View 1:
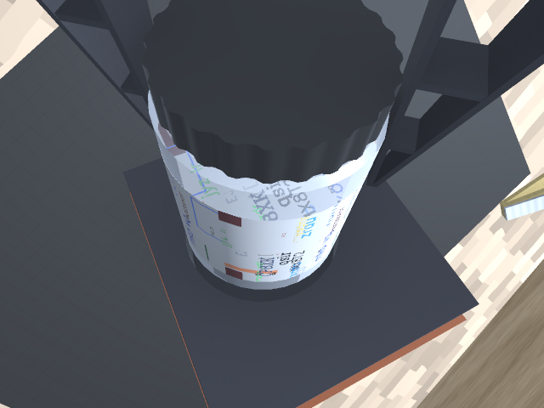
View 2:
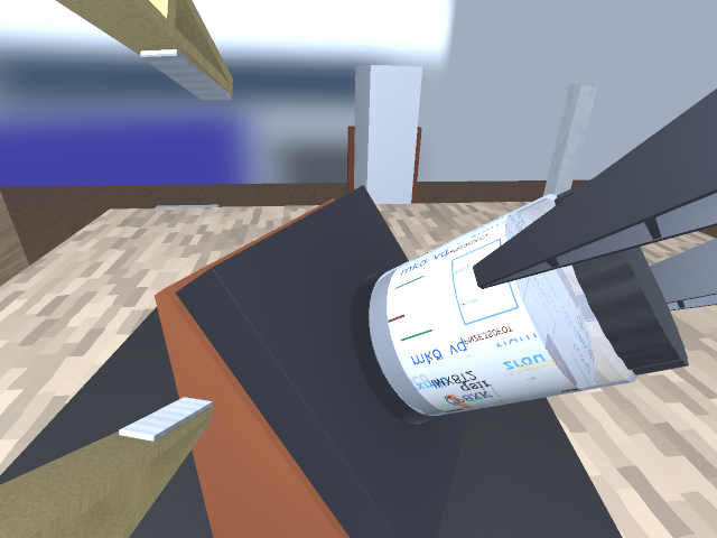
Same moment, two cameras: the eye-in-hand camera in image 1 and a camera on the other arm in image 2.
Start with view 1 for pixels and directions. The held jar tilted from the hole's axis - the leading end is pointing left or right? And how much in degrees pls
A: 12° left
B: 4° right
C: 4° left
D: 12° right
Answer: C

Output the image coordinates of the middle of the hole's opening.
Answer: [262, 225]

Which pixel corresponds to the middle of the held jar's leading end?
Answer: [261, 217]

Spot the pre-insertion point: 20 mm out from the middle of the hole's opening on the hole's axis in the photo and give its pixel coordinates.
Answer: [260, 203]

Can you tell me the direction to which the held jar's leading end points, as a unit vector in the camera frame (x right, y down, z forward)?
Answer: [-0.06, 0.50, 0.87]

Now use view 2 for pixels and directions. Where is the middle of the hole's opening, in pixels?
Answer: [402, 343]

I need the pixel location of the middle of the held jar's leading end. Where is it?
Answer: [416, 339]

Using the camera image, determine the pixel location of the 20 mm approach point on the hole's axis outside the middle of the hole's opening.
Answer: [441, 330]

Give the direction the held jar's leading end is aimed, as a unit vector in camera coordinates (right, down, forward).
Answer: [-0.71, 0.36, 0.60]

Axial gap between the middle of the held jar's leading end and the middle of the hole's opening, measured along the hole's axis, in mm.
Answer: 7.3 mm

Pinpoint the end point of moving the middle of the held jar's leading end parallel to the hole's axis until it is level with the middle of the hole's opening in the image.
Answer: [402, 343]

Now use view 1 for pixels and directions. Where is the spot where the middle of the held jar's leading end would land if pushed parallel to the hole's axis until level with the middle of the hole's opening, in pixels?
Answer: [262, 225]
